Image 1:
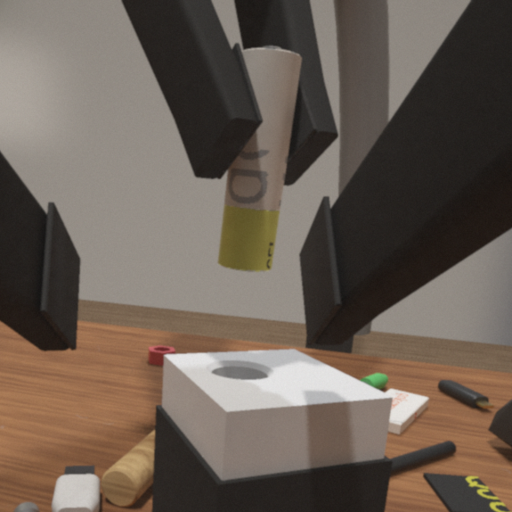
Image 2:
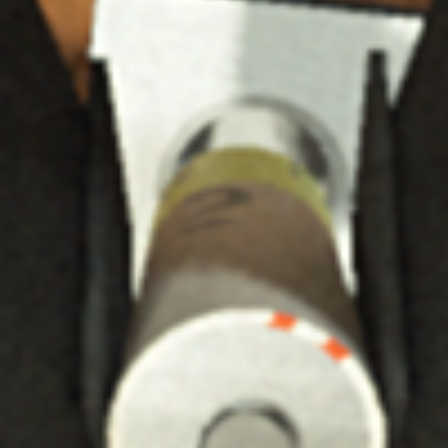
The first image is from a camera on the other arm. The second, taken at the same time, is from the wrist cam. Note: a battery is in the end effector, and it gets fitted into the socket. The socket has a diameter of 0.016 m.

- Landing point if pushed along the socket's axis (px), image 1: [236, 370]
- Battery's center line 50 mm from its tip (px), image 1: [271, 54]
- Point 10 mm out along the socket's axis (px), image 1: [242, 334]
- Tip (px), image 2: [241, 232]
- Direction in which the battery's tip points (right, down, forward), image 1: [-0.09, 0.94, 0.32]
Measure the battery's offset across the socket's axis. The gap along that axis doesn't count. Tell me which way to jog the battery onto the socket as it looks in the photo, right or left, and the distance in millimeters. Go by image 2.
Right, 1 millimeter
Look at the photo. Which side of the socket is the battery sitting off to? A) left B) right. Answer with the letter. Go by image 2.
A
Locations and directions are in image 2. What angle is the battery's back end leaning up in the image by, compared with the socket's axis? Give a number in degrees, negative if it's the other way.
-5.5
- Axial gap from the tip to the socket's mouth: 29 mm
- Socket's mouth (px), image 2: [253, 192]
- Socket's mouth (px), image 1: [240, 369]
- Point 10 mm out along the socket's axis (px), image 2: [254, 203]
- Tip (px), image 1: [244, 266]
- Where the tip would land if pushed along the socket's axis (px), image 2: [240, 195]
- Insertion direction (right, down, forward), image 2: [-0.01, -0.28, 0.96]
